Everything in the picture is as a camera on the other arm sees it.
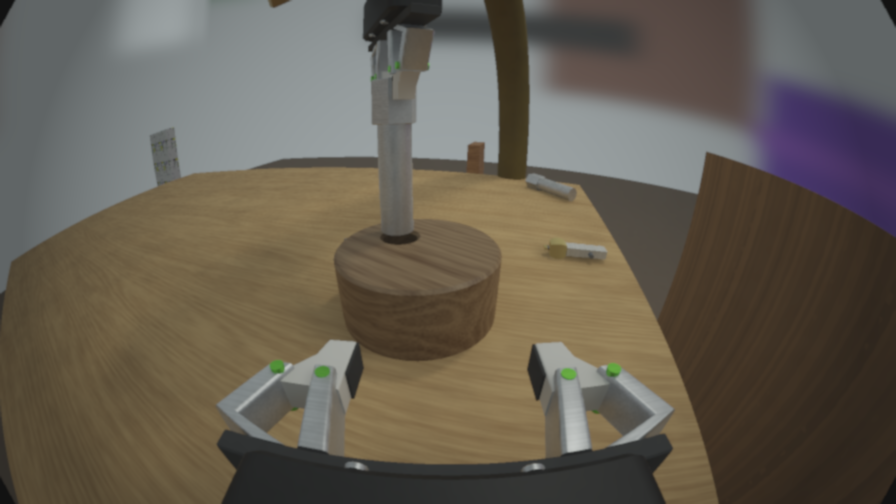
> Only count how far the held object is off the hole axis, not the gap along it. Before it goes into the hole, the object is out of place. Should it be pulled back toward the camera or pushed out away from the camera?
Pulled back
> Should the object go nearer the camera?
Yes
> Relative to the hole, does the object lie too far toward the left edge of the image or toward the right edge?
It lies too far toward the left edge.
